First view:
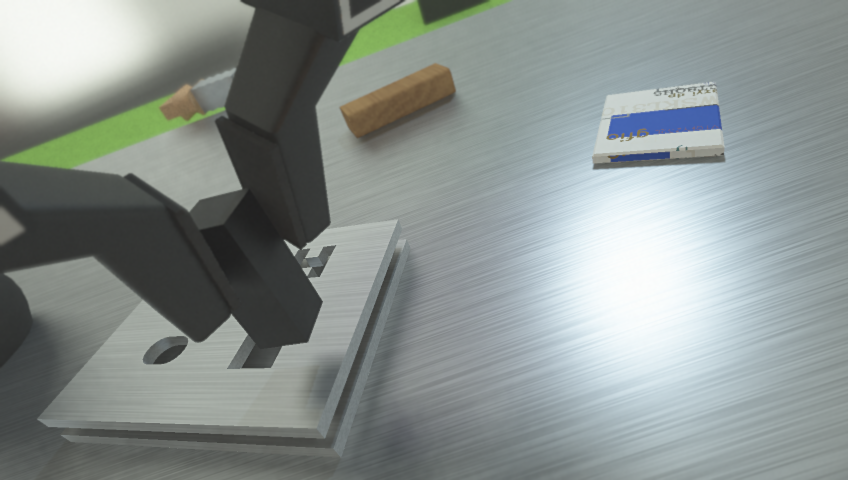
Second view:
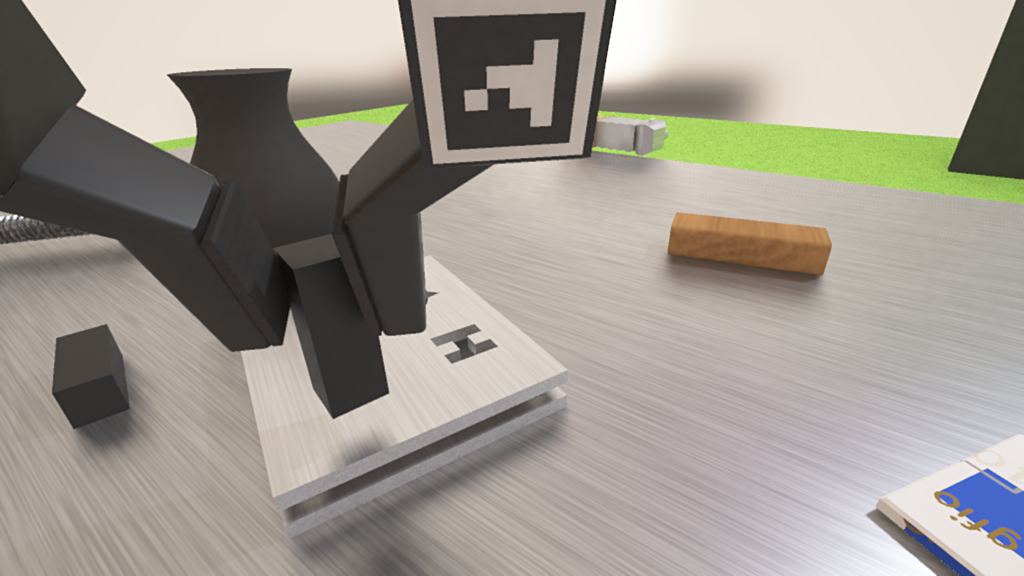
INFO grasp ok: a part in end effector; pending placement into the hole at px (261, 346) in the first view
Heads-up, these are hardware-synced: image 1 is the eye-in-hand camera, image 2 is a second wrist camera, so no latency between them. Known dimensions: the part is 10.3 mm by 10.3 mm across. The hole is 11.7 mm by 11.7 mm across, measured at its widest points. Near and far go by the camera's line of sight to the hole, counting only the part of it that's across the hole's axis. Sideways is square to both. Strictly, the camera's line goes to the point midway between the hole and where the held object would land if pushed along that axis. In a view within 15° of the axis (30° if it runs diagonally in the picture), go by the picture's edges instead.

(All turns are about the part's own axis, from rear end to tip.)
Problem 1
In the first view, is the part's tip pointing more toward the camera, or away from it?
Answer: Away

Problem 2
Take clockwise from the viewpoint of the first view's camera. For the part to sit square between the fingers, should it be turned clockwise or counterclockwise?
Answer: Clockwise

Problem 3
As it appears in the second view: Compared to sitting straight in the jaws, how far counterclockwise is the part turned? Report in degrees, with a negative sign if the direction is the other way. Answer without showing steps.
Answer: 31

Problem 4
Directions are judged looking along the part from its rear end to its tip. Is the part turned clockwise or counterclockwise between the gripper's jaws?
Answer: Counterclockwise
